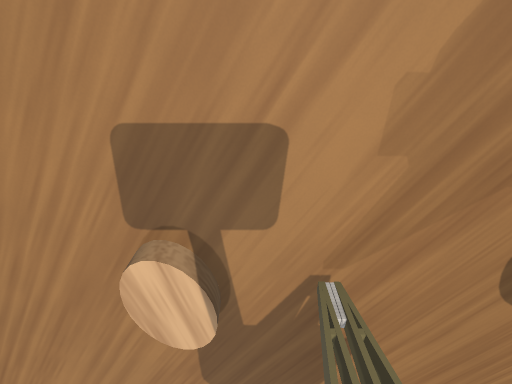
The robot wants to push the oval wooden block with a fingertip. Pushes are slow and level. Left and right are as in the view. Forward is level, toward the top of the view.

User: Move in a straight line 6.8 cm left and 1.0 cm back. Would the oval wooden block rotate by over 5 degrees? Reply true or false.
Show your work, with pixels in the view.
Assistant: The push goes from [328, 285] to [195, 298].
In the view, it goes mostly left.
The center of mass is at [175, 298].
The push's line passes through the center of mass.
Pushing left, through the center of mass, slides it with almost no turn.
Answer: false

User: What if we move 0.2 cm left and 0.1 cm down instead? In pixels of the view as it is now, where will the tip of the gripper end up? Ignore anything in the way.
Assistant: [323, 283]
